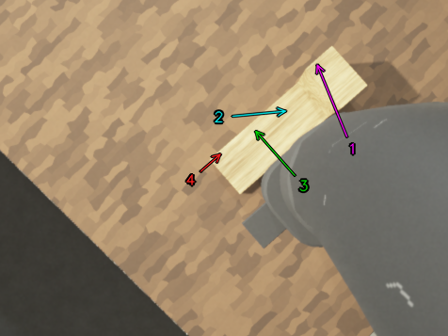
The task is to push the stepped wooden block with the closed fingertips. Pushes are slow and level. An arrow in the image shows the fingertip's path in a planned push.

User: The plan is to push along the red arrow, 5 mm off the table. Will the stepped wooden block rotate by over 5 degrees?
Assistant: No
